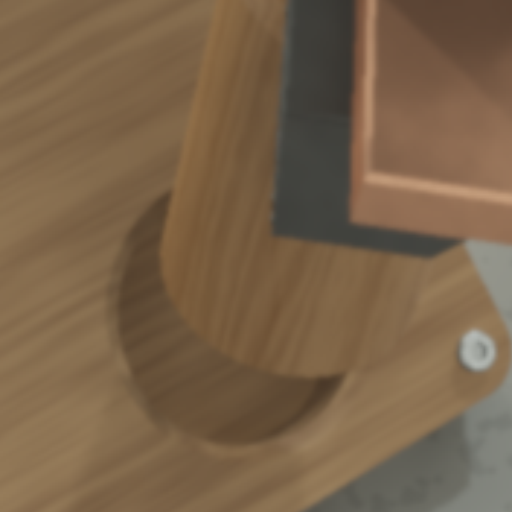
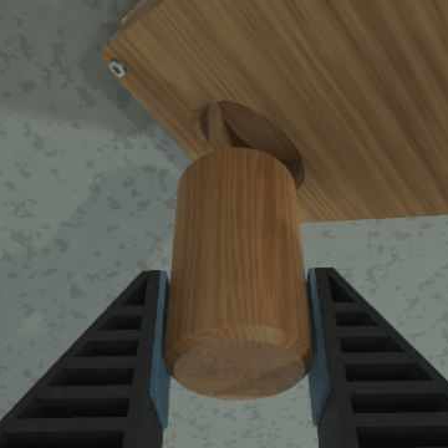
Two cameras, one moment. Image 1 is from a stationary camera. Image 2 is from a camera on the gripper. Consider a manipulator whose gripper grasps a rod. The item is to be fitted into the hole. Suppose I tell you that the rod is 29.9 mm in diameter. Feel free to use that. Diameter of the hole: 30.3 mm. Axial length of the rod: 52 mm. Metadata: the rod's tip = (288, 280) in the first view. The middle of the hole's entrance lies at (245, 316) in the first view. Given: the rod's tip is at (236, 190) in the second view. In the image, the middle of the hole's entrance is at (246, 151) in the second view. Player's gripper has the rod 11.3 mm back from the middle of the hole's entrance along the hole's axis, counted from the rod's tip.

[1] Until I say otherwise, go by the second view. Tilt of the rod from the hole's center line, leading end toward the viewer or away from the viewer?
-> Away
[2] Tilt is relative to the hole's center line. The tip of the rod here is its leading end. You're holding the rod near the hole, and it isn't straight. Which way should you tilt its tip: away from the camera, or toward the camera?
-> toward
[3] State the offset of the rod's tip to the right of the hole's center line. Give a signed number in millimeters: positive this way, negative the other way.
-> 3
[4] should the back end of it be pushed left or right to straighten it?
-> left
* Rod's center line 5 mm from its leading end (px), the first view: (296, 253)
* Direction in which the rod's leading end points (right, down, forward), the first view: [-0.20, 0.56, 0.80]
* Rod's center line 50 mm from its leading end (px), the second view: (239, 364)
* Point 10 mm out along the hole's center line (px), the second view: (227, 180)
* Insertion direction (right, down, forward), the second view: [0.48, -0.83, 0.29]
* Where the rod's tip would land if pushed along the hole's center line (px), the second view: (257, 157)
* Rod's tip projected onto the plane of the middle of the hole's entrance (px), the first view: (253, 290)
